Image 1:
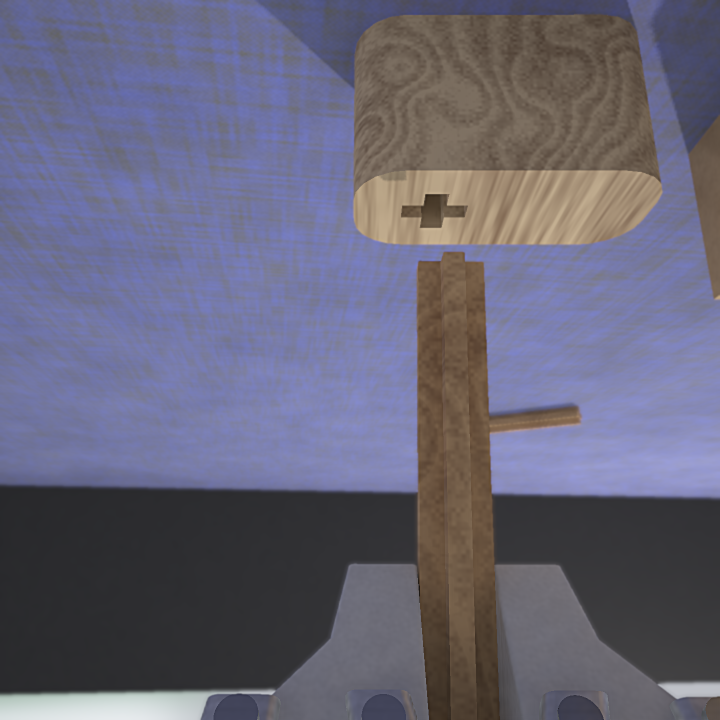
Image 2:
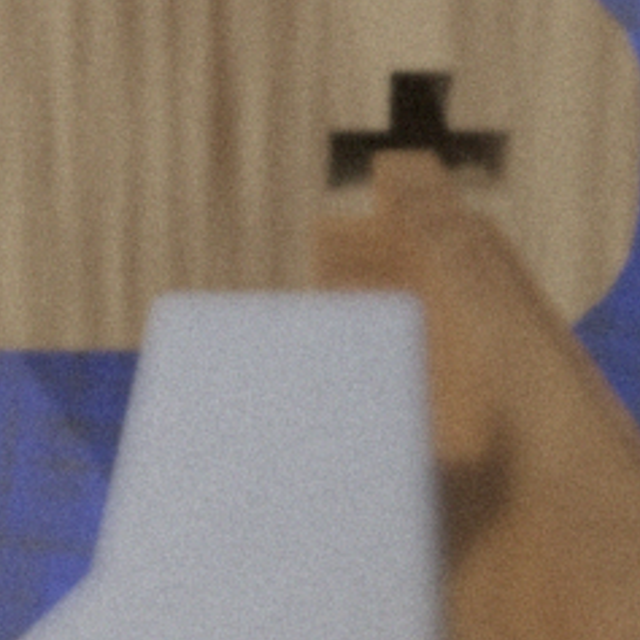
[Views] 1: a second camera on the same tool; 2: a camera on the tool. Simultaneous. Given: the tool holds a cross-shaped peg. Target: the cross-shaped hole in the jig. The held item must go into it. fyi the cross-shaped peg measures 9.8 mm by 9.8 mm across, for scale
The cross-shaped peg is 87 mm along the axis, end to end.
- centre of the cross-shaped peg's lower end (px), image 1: (449,264)
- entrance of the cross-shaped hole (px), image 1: (433,211)
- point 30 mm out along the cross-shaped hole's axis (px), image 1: (440,394)
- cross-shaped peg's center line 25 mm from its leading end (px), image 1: (452,429)
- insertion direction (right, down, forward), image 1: [0.00, -0.95, 0.30]
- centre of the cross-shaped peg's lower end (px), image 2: (400,243)
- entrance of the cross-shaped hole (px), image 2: (418,160)
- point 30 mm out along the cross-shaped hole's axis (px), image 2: (479,306)
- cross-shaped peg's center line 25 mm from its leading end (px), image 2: (459,363)
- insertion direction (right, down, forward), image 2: [0.00, -0.36, 0.93]
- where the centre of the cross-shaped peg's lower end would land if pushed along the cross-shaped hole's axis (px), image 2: (384,197)
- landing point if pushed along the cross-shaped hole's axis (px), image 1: (447,204)

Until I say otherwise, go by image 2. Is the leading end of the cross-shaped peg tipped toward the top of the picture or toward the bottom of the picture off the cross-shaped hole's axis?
down

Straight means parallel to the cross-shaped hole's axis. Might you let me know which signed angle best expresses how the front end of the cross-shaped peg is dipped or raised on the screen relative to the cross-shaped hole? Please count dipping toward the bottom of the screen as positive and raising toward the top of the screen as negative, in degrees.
+2°

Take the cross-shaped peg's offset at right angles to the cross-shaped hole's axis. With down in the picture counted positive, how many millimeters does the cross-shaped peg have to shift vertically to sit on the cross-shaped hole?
-2.1 mm

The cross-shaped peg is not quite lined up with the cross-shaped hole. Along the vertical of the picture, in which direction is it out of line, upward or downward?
Downward

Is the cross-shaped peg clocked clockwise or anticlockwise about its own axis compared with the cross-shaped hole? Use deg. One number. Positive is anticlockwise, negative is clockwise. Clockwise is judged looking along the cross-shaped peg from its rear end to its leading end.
0

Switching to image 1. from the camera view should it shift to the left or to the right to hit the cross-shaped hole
to the left
